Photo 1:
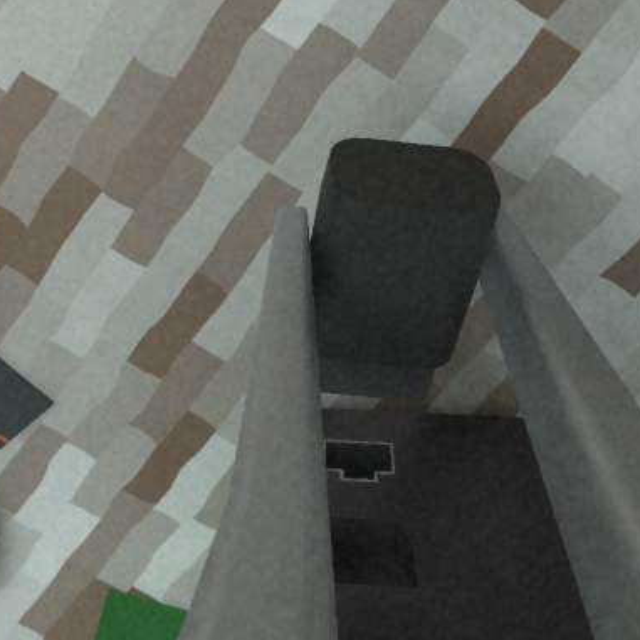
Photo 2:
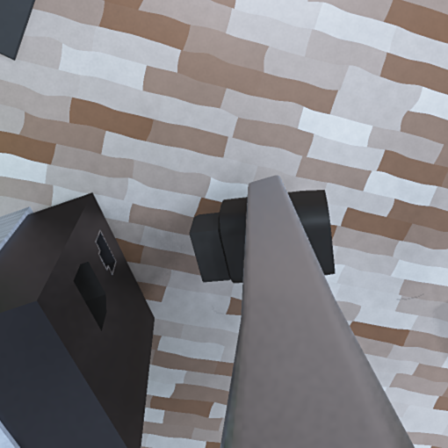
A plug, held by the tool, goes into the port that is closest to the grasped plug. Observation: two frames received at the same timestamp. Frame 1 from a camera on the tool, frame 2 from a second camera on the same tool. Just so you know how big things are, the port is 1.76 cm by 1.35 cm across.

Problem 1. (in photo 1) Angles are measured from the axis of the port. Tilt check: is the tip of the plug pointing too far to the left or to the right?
left

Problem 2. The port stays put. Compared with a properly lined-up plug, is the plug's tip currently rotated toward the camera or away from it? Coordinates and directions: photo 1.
The tip is rotated 11° away from the camera.

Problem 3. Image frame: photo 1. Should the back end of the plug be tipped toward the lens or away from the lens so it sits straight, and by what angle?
Away from the lens, 11°

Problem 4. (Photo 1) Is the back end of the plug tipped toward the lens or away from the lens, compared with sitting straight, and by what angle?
Toward the lens, 11°

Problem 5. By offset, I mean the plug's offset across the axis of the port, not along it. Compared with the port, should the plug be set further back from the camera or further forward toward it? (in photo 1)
Further forward

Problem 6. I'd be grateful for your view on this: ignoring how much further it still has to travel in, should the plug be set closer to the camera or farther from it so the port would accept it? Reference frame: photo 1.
closer

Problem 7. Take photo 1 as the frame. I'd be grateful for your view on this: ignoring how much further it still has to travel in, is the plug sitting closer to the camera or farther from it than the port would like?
farther

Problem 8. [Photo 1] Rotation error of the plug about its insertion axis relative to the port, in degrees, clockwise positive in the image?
-4

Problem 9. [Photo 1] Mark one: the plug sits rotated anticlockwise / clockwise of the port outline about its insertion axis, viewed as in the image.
anticlockwise

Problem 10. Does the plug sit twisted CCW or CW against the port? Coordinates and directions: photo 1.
It sits twisted 4° CCW.

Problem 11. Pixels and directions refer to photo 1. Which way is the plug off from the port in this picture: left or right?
left
